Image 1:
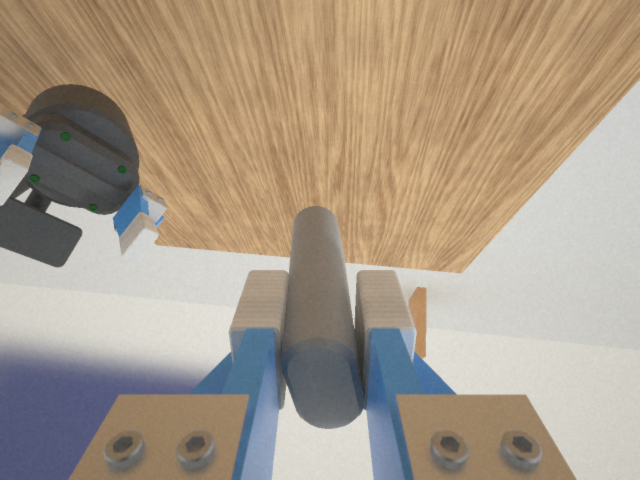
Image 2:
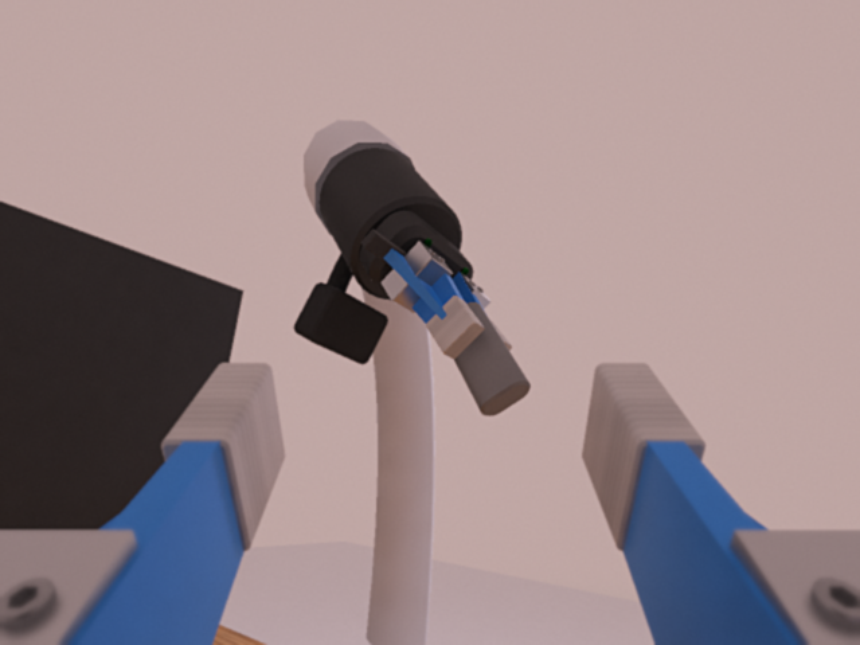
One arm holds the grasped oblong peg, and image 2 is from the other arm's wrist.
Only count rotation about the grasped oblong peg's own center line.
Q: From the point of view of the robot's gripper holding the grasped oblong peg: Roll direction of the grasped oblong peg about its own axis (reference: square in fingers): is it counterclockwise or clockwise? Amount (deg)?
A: counterclockwise, 11°
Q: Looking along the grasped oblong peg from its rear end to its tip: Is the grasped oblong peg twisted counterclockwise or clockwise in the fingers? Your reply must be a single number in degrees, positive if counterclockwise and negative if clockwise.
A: 11
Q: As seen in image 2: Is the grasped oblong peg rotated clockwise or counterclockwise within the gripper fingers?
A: clockwise
